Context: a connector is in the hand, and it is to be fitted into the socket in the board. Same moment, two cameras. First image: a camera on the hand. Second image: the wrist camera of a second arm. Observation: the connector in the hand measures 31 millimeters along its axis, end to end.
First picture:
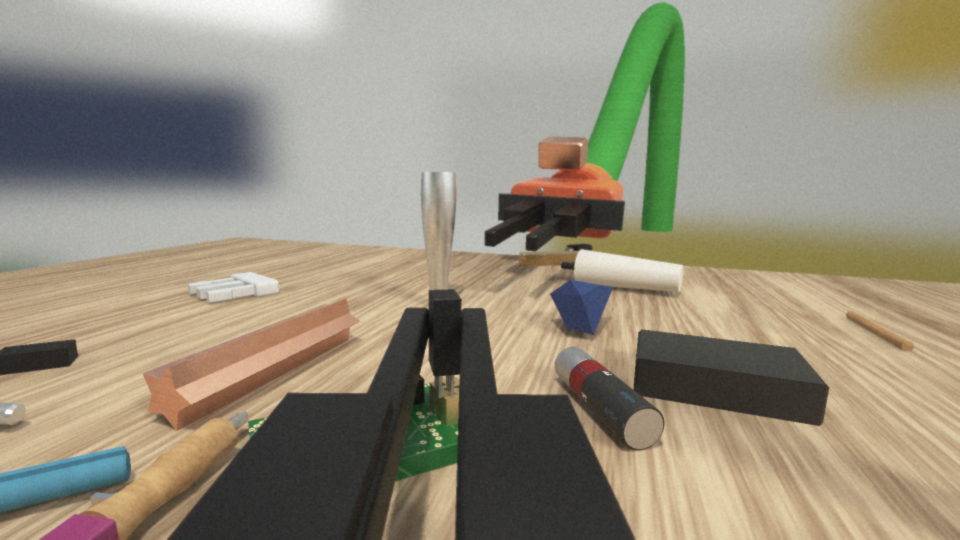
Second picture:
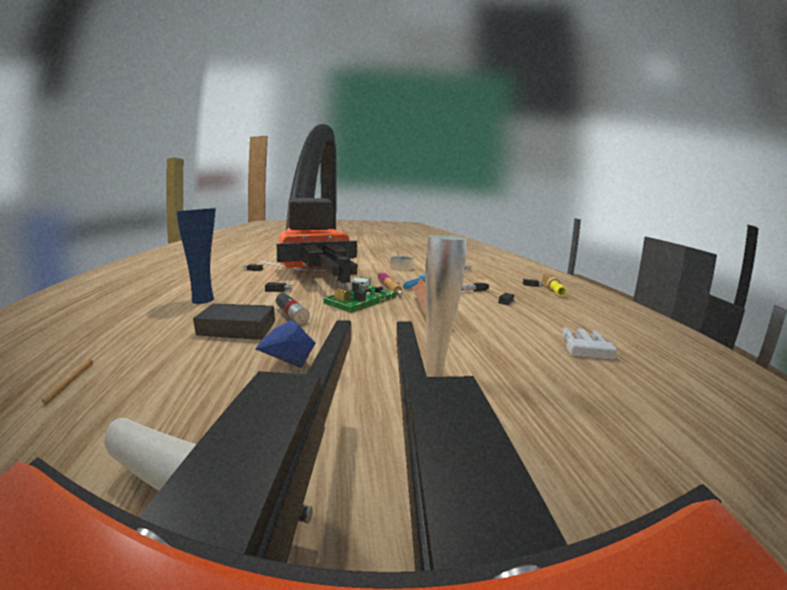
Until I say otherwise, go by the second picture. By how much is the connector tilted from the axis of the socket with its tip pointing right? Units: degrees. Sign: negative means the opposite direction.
0
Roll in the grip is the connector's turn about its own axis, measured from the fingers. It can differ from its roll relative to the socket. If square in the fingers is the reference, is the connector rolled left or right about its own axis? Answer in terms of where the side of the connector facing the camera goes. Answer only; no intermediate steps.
Right
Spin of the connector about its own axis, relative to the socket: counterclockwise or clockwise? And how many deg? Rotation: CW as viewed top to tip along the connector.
Clockwise, 15°
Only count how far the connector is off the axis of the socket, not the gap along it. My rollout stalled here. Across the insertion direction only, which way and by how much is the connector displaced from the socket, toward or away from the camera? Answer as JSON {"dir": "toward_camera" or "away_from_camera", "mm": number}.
{"dir": "away_from_camera", "mm": 3}
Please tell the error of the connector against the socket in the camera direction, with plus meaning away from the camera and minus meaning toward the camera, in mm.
+3 mm
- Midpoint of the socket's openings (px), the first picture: (451, 387)
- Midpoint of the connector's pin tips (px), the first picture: (444, 391)
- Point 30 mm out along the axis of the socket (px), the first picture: (452, 293)
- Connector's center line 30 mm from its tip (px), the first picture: (444, 295)
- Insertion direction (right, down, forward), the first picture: [-0.02, 0.98, 0.20]
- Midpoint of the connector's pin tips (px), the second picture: (343, 289)
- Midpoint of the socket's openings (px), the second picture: (342, 290)
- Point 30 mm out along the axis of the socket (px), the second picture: (342, 259)
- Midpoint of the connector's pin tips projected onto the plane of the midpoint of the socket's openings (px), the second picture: (343, 289)
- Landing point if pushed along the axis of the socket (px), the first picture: (444, 391)
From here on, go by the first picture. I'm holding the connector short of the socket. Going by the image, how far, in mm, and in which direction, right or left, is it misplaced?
2 mm, left
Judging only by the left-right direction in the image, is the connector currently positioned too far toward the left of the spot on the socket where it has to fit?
Yes
